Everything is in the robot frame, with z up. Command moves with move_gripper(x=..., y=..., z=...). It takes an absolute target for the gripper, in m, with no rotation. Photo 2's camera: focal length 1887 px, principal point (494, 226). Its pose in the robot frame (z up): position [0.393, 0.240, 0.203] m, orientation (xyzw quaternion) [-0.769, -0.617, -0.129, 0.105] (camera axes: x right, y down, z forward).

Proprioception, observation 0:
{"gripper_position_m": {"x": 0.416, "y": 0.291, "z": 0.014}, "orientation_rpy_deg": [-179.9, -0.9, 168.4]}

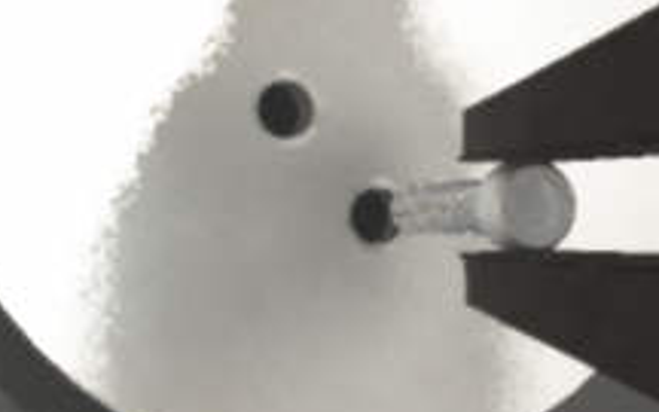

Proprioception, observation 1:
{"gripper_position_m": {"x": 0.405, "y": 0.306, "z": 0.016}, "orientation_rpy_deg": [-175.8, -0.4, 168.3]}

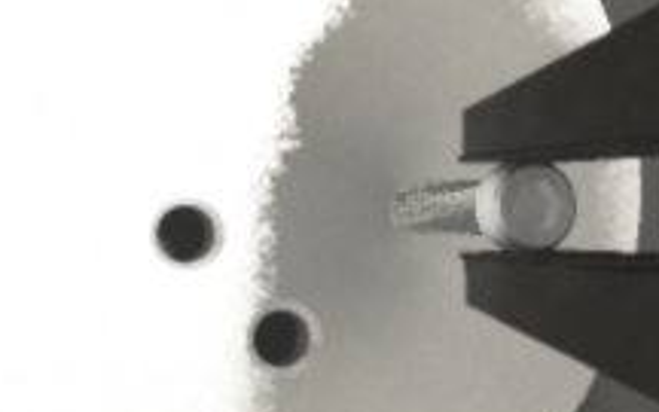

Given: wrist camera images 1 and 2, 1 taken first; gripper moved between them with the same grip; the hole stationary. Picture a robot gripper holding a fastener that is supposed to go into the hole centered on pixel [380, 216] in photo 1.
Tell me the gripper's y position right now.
0.306 m

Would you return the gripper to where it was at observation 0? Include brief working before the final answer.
Now at {"x": 0.405, "y": 0.306, "z": 0.016}
Move by {"x": 0.011, "y": -0.015, "z": -0.002}
x: 0.405 + 0.011 = 0.416
y: 0.306 - 0.015 = 0.291
z: 0.016 - 0.002 = 0.014
Answer: move_gripper(x=0.416, y=0.291, z=0.014)
